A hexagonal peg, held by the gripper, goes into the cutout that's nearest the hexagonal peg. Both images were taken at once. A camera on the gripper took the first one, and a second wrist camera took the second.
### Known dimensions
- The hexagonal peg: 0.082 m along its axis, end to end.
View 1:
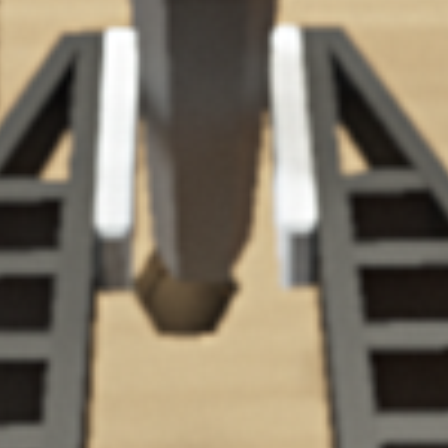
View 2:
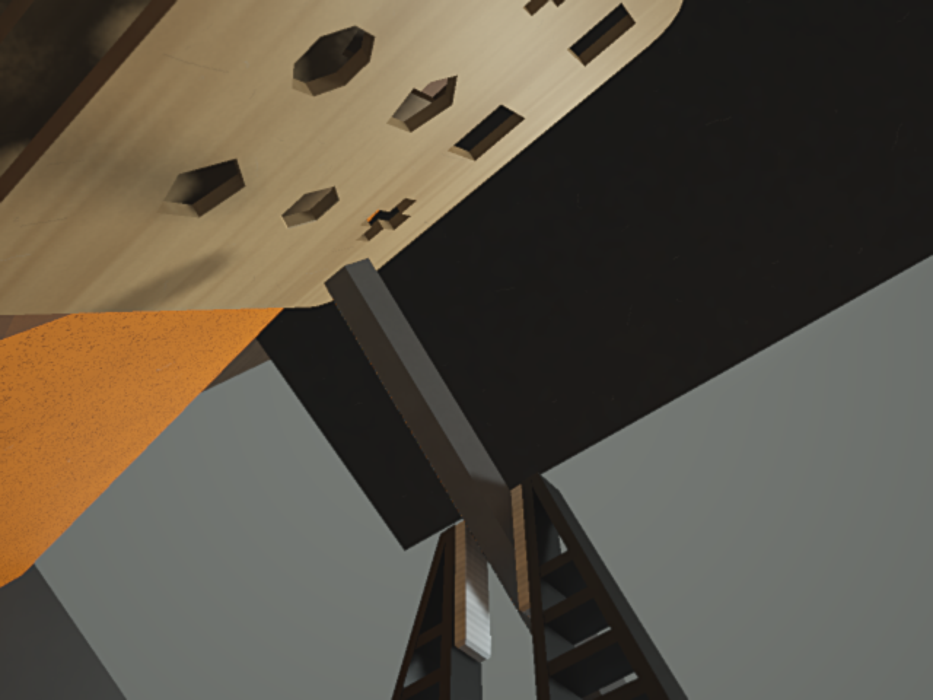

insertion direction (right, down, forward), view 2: [-0.53, -0.83, 0.17]
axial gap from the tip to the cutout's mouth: 12.9 mm
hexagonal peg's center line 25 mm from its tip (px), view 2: [420, 396]
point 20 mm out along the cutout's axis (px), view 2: [368, 302]
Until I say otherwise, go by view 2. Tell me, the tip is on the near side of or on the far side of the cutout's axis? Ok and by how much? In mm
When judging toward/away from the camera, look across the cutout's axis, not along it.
far side, 2.8 mm
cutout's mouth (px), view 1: [186, 288]
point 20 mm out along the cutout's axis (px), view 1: [183, 244]
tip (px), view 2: [347, 274]
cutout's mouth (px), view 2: [310, 207]
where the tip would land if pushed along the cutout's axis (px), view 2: [311, 215]
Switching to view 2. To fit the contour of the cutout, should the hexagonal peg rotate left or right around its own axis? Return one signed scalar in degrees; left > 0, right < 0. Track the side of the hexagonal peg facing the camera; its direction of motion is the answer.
0
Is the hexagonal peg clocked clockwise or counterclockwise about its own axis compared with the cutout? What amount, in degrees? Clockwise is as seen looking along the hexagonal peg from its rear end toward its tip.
0 degrees
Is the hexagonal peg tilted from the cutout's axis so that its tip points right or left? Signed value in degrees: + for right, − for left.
0
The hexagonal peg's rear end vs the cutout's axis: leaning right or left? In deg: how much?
0 degrees
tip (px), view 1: [202, 238]
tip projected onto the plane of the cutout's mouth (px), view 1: [202, 266]
